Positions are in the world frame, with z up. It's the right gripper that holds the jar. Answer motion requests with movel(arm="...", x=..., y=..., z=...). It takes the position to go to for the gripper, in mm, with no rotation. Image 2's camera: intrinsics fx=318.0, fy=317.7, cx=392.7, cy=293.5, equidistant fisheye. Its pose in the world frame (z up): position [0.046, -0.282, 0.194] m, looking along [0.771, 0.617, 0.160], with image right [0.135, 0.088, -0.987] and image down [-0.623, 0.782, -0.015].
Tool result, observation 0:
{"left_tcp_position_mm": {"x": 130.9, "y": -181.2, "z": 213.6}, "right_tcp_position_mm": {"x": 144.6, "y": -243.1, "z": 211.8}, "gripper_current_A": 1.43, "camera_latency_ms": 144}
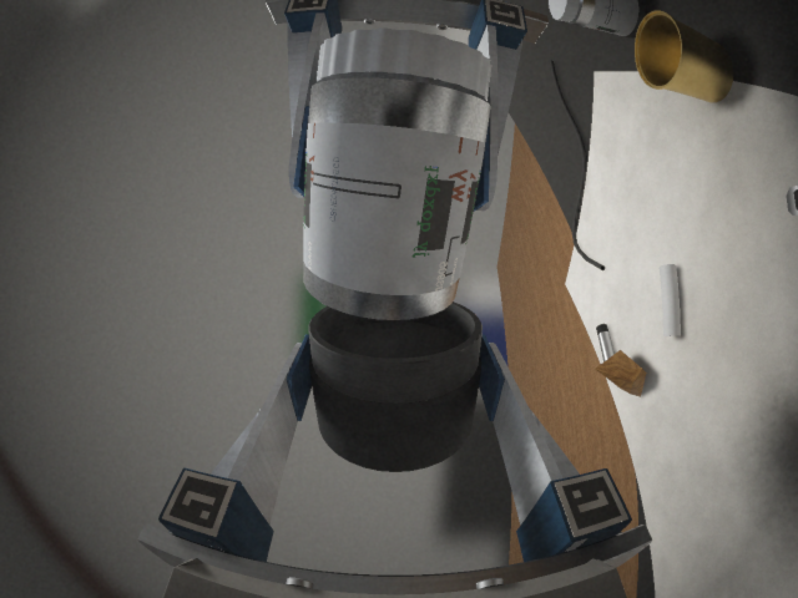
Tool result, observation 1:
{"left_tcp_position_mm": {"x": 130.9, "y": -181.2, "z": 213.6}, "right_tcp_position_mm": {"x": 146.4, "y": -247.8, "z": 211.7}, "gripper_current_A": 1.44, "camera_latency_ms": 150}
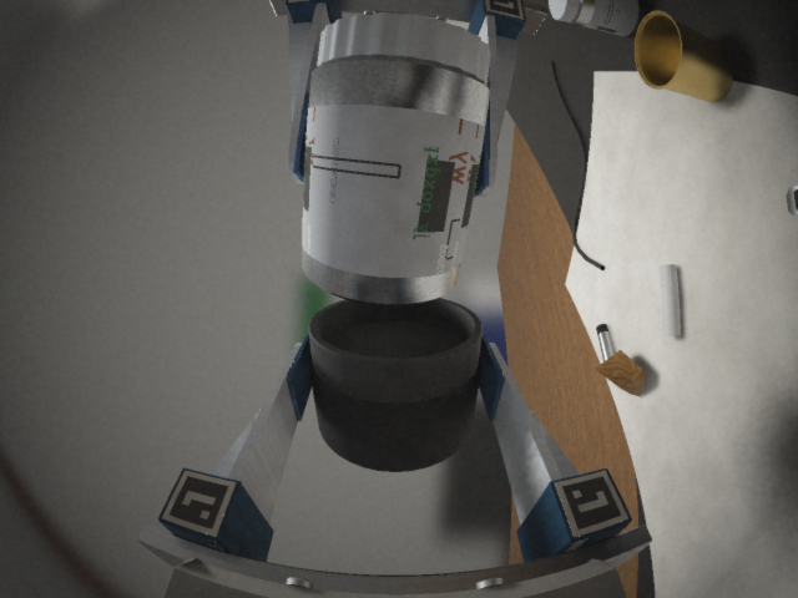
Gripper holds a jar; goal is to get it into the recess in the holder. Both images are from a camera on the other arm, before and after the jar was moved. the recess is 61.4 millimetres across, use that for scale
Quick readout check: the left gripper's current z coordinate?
213.6 mm
